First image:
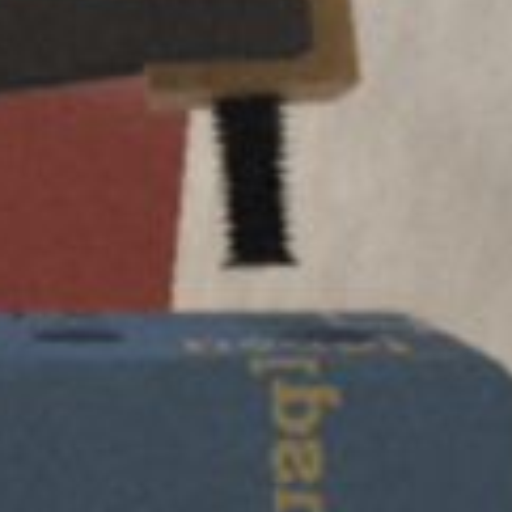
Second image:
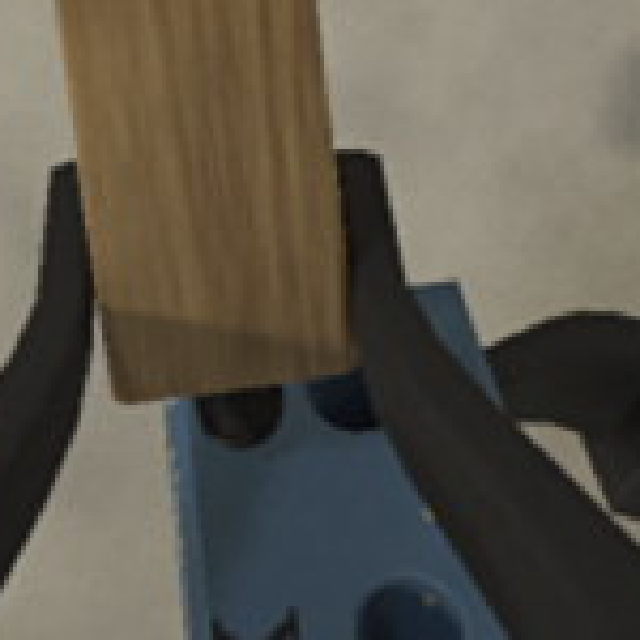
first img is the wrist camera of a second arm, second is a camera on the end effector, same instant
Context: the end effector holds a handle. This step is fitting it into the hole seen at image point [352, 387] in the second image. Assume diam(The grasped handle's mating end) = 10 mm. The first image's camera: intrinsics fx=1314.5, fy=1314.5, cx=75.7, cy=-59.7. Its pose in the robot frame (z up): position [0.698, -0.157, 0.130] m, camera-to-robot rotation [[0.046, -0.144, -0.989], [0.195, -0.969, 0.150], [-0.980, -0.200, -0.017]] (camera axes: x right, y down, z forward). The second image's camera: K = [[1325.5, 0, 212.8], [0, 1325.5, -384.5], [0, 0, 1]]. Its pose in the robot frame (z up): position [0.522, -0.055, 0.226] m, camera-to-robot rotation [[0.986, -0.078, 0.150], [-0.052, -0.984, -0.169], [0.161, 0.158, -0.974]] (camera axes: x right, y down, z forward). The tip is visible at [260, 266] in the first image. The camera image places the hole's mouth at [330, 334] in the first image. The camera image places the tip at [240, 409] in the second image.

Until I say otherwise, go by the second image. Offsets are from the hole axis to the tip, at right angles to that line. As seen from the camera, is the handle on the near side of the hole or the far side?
near
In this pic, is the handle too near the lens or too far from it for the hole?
Too near
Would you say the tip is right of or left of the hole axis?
Left
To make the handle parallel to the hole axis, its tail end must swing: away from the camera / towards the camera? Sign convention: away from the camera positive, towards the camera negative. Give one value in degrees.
3
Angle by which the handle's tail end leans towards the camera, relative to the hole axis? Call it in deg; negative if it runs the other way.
3
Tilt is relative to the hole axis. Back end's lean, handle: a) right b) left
b
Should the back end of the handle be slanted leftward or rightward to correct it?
It should be slanted rightward.
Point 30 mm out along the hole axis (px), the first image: [322, 54]
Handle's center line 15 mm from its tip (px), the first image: [250, 139]
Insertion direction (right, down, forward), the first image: [0.00, 0.99, -0.14]
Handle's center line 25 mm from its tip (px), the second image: [219, 247]
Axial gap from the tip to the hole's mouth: 6 mm
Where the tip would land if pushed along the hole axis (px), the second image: [241, 446]
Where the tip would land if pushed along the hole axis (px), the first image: [261, 316]
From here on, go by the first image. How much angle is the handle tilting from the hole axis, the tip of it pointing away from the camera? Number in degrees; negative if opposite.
-4
